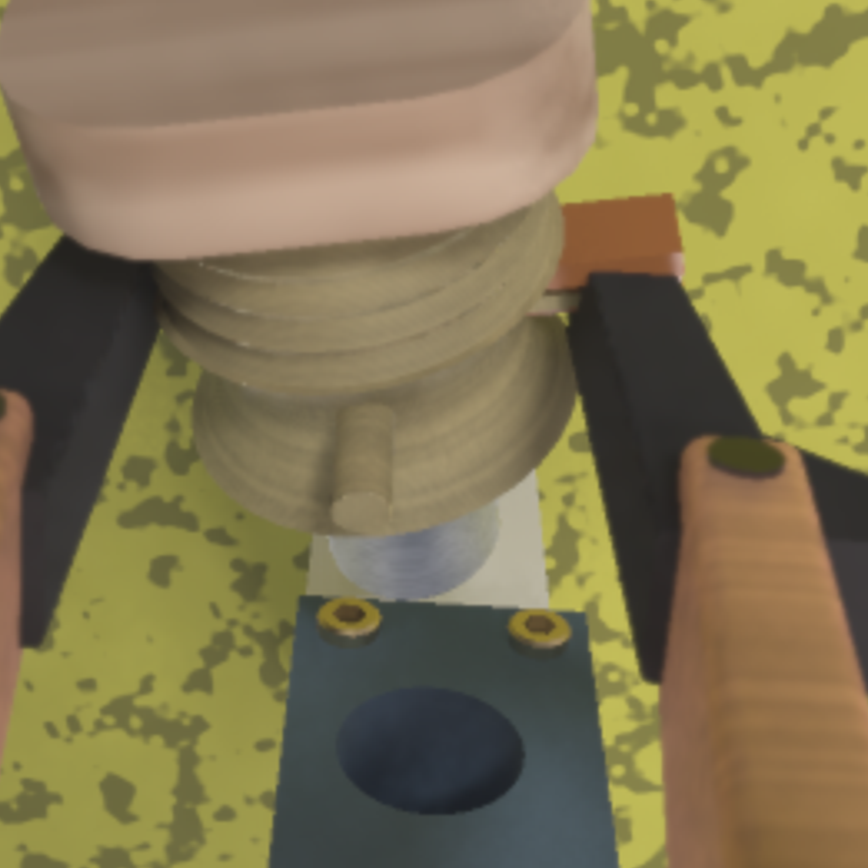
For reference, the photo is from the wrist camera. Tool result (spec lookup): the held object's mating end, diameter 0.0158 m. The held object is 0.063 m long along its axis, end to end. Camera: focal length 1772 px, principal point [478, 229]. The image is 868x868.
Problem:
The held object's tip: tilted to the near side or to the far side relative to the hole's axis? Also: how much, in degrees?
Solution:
Far side, 17 degrees
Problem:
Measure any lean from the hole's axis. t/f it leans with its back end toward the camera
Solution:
true
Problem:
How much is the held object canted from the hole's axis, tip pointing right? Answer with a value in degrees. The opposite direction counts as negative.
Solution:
11
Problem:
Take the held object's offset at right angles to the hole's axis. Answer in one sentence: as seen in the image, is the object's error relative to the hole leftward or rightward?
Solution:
Its error is leftward.
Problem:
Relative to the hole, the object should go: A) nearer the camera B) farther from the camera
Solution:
A
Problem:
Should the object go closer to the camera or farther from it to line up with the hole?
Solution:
Closer
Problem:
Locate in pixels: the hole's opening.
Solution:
[430, 748]
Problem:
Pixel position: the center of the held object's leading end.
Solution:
[415, 534]
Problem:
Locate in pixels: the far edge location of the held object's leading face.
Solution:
[417, 473]
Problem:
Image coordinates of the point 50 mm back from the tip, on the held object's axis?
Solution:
[325, 98]
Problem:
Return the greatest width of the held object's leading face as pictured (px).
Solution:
162 px
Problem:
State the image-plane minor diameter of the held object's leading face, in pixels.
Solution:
124 px
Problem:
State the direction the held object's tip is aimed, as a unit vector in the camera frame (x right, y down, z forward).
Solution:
[0.11, 0.76, 0.64]
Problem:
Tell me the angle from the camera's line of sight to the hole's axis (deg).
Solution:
50 degrees
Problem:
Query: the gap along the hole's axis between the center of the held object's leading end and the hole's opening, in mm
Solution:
21.0 mm
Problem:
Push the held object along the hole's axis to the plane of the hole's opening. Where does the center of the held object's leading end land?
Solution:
[399, 716]
